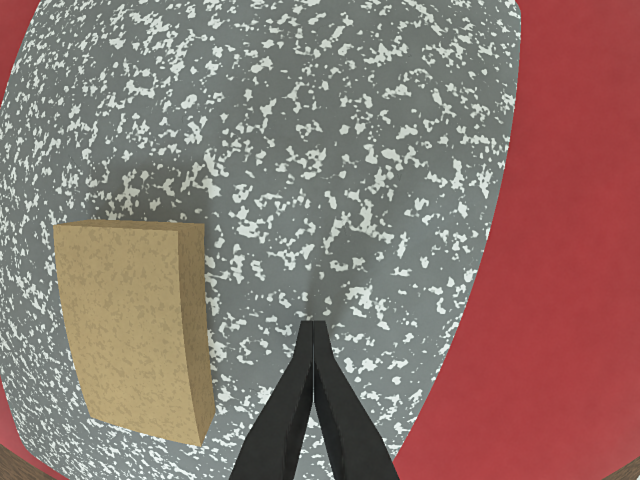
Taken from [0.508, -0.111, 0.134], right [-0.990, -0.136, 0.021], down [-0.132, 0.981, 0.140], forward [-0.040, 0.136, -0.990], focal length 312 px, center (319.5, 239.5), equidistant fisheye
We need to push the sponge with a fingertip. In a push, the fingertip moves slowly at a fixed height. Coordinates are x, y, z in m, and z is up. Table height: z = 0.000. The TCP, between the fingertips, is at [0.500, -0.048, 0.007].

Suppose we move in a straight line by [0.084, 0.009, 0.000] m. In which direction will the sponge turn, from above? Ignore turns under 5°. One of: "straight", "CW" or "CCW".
straight
